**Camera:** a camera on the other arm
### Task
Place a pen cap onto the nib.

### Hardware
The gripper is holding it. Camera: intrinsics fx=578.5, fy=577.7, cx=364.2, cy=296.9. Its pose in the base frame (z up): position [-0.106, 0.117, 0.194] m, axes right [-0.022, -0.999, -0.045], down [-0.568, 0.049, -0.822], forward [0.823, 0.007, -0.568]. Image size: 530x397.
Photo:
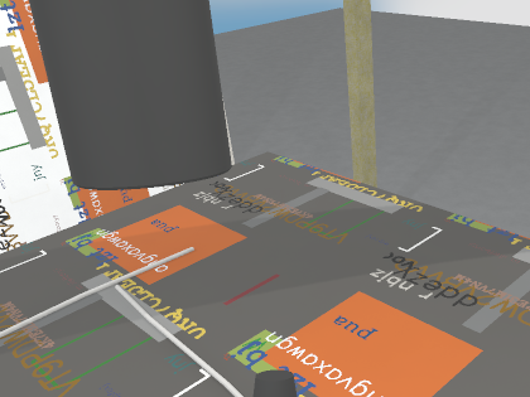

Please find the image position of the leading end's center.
x=155, y=175
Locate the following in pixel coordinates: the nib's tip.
x=274, y=375
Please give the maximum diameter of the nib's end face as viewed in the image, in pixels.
38
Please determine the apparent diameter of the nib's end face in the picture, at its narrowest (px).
11
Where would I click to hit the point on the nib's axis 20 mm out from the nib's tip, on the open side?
x=270, y=176
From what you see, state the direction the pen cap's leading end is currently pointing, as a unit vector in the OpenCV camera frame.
[0.06, 0.93, 0.37]
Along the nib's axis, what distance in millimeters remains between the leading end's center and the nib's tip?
20.2 mm
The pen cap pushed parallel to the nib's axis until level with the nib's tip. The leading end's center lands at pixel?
x=166, y=362
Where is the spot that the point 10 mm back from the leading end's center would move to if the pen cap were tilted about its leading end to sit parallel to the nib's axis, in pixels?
x=150, y=74
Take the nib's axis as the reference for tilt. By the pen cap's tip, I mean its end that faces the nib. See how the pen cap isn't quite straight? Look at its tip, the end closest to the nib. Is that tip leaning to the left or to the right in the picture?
Right
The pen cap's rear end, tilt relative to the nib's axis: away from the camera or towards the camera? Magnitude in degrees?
11 degrees towards
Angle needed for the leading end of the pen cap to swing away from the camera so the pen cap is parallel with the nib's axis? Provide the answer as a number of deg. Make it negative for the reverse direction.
-11
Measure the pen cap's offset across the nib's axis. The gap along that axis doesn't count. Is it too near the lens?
No
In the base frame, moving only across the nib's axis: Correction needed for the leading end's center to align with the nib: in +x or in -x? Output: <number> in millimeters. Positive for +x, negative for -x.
-4.4
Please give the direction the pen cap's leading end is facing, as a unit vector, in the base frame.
[-0.23, -0.01, -0.97]
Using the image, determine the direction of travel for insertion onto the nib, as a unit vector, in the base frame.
[-0.42, 0.05, -0.91]
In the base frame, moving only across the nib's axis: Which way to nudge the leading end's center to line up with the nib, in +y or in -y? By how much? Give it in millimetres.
12.6 mm -y
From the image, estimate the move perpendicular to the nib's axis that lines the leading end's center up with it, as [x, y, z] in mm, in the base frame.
[-4.4, -12.6, 1.3]
